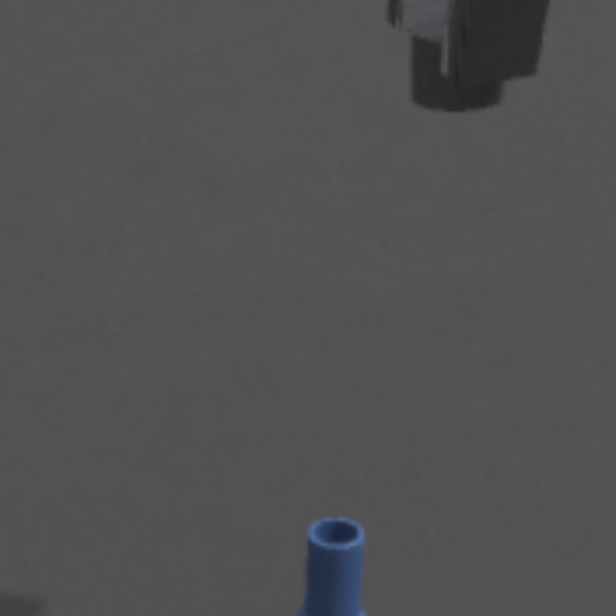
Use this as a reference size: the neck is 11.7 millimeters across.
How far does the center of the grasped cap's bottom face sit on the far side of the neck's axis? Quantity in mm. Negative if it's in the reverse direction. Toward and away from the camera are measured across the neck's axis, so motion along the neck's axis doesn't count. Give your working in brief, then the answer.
Leading end at (457, 97), neck at (336, 532)
Gap along the axis ≈ 90.8 mm
Pushed straight on, it lands at (427, 492)
Its miss has a component of 44.6 px further from the camera
Scale that way ≈ 2.52 px/mm
Offset = 44.6 / 2.52 = 17.7 mm
Answer: 17.7
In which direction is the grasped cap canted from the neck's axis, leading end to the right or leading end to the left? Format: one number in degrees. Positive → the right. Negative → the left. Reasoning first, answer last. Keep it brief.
Leading end at (457, 97)
10 mm back along its center line: (458, 47)
If it were straight, that would be at (461, 49)
The difference has a component of 3.0 px to the left
At about 5.24 px/mm, that's 3.0 / 5.24 = 0.6 mm
Its tail end leans asin(0.6 / 10) = 3° that way, so its leading end points to the right
Answer: 3
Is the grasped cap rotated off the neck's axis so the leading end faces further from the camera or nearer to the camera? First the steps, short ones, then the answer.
If it were straight, the grasped cap would be seen about 66° from end-on
It's seen about 73° from end-on
Its tail end leans 73 - 66 = 7° further from the camera, so its leading end points nearer to the camera
Answer: nearer
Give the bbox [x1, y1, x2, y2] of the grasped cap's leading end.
[411, 84, 504, 111]
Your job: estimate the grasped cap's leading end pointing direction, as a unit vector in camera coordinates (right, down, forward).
[0.07, 0.87, 0.49]
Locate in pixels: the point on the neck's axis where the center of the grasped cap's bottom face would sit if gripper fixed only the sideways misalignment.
(357, 132)
